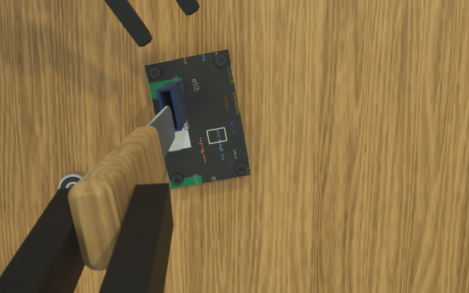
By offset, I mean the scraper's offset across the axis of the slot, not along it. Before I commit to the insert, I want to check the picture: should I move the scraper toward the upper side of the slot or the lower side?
Move it toward the upper side in the picture.
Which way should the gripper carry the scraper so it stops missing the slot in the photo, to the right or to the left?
It should carry it to the left.
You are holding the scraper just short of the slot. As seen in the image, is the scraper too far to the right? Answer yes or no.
Yes
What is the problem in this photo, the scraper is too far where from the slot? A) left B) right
B
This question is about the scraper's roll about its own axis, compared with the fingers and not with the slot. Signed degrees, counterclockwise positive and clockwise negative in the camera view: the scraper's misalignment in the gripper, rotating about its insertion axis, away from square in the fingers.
7°
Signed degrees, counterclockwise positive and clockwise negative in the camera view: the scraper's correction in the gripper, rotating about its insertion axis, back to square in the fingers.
-7°
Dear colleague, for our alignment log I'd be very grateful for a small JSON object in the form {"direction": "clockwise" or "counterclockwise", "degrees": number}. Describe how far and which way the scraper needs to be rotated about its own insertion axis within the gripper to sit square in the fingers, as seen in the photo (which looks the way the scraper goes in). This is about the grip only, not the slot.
{"direction": "clockwise", "degrees": 7}
